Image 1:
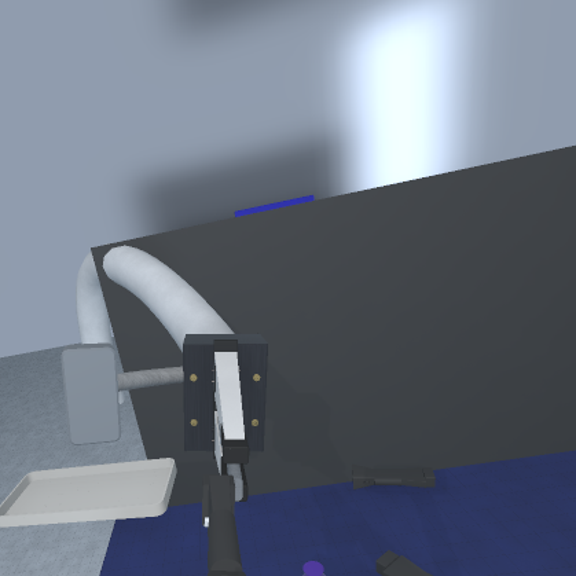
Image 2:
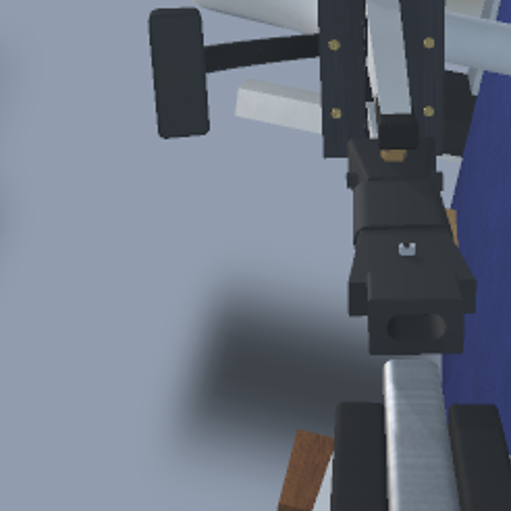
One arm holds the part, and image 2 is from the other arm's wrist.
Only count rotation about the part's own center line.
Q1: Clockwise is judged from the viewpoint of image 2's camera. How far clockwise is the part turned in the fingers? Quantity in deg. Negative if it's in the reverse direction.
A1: 0
